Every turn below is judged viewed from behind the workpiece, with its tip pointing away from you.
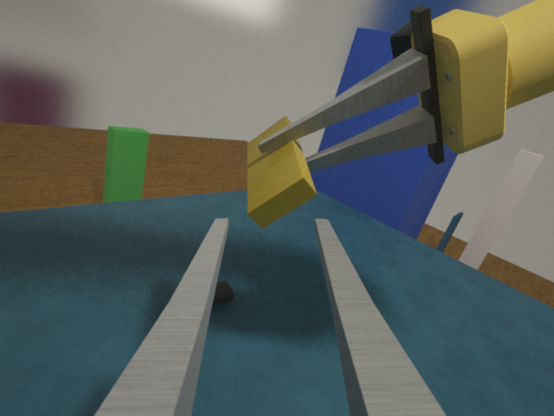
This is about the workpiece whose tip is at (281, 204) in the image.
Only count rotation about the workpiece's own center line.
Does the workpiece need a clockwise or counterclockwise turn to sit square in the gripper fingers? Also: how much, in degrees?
counterclockwise, 12°

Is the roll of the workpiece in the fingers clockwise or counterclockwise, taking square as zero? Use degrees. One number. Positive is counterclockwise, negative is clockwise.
-12
